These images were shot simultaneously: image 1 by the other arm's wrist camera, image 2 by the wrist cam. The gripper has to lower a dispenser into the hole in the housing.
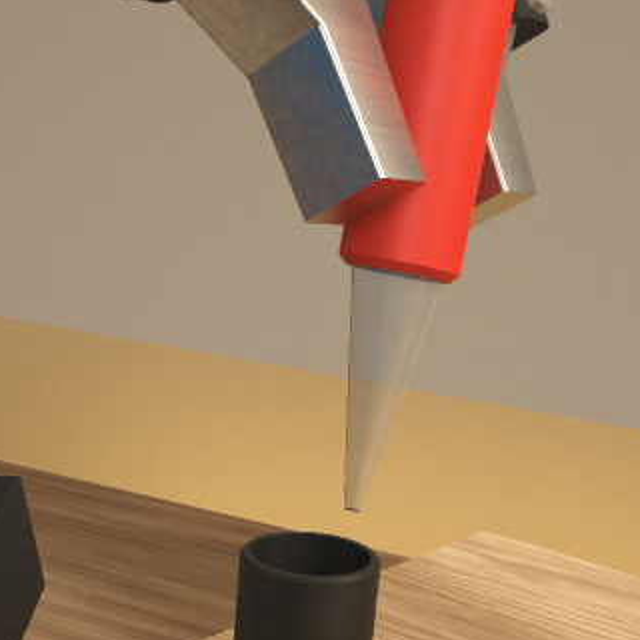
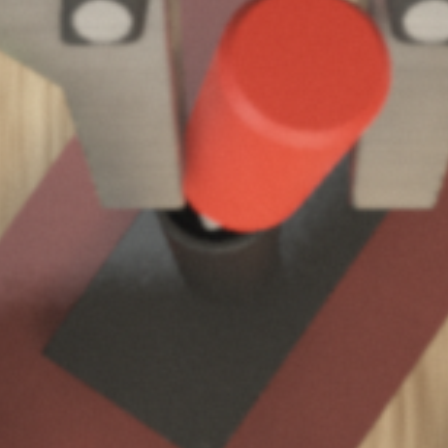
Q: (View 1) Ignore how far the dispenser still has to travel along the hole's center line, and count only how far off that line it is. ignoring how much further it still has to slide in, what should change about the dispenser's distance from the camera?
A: make it farther

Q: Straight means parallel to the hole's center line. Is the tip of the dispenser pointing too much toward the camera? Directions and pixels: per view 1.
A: Yes

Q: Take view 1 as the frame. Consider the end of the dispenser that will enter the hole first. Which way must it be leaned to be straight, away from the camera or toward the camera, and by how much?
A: Away from the camera, 8°

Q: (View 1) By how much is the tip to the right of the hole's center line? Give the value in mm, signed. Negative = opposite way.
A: 4

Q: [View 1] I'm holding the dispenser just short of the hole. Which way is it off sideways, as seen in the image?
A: Right.

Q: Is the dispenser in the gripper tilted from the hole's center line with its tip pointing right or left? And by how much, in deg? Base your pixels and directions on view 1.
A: left, 5°

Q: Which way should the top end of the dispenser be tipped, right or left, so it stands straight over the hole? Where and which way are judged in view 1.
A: It should be tipped left.

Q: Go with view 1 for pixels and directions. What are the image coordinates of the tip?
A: (352, 509)

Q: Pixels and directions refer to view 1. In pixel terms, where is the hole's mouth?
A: (311, 553)

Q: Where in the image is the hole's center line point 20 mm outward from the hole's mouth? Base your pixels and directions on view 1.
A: (325, 392)

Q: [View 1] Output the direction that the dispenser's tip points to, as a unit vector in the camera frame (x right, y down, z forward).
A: [-0.19, 0.98, 0.11]

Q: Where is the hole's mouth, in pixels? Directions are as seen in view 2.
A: (215, 187)

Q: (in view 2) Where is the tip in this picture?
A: (211, 219)

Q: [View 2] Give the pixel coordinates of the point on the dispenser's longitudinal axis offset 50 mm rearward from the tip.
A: (280, 105)

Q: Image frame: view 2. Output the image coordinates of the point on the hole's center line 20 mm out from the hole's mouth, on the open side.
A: (209, 149)

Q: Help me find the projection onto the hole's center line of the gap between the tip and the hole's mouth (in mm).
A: 7 mm

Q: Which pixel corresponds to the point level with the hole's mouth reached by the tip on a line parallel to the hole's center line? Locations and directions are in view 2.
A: (213, 230)

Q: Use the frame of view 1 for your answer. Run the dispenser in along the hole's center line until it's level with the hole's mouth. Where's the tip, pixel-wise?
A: (346, 567)

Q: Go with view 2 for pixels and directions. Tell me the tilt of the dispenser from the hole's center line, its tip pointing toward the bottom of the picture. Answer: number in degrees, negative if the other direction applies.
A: 0
